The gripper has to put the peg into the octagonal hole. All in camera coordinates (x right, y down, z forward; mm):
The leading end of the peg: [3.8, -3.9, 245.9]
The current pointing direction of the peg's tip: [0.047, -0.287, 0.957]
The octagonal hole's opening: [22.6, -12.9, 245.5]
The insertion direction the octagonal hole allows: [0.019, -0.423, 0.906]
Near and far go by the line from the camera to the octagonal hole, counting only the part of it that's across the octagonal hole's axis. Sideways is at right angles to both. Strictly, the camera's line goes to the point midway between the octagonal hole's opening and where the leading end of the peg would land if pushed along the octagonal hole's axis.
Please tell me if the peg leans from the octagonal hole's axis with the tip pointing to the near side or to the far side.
Far side
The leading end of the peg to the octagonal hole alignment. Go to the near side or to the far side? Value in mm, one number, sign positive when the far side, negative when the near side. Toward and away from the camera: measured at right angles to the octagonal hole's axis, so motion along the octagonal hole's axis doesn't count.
-6.6
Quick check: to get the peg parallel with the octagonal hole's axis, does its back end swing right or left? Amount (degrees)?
Right, 1 degree
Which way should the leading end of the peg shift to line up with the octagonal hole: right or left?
Right
